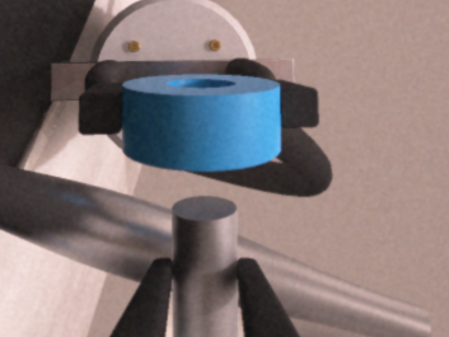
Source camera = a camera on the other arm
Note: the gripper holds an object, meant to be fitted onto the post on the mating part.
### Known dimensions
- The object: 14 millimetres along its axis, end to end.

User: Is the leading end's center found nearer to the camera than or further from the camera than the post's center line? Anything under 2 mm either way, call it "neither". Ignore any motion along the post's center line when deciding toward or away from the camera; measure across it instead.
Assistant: Further

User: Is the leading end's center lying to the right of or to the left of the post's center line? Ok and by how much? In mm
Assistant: Left, 0.5 mm

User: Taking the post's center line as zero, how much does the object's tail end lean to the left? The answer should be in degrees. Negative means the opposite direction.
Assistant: -1

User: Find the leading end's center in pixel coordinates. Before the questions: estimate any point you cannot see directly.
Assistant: (201,147)

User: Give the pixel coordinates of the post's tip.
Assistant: (204,207)

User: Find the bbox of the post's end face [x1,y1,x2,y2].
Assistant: [171, 195, 236, 220]

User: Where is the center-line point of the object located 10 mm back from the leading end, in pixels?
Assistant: (201,100)

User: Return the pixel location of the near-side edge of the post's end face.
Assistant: (204,220)

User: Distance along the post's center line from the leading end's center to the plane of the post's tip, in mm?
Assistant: 10.7 mm

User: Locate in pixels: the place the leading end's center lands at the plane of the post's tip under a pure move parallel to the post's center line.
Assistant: (201,198)

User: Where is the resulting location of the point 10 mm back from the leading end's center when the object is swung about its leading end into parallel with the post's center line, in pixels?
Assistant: (200,100)

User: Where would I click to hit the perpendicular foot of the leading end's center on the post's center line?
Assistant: (203,153)
